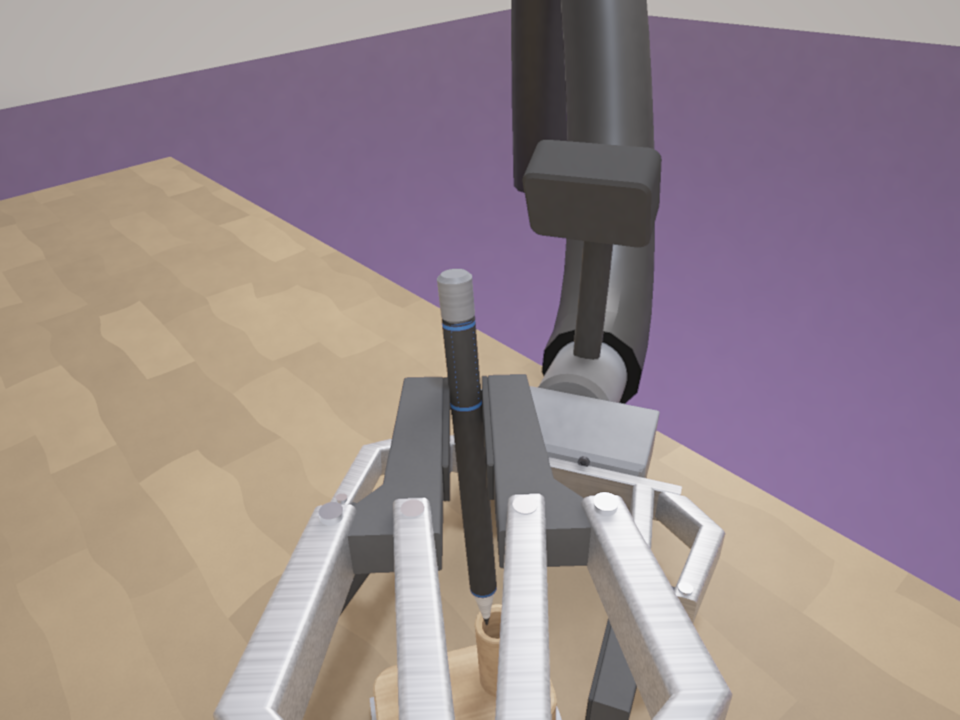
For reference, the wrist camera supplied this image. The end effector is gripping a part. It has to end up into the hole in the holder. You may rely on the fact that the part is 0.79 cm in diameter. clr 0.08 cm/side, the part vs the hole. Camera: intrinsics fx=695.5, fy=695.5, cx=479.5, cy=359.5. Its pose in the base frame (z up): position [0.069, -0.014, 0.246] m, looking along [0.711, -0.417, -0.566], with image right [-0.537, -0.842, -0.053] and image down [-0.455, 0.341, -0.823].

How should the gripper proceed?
Swing the part's top 7 deg to the near side, pivoting on its lower end. Move the part 3 mm right and 5 mm to the far side. Then slide it straight in.
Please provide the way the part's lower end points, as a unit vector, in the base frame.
[-0.12, 0.05, -0.99]
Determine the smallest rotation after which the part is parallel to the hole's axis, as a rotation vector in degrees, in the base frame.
[-3, -7, 0]
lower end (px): (486,624)
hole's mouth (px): (497,623)
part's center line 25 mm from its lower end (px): (480,560)
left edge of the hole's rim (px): (481,624)
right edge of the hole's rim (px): (512,621)
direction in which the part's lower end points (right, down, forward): [0.07, 0.89, 0.46]
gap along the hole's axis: 7 mm
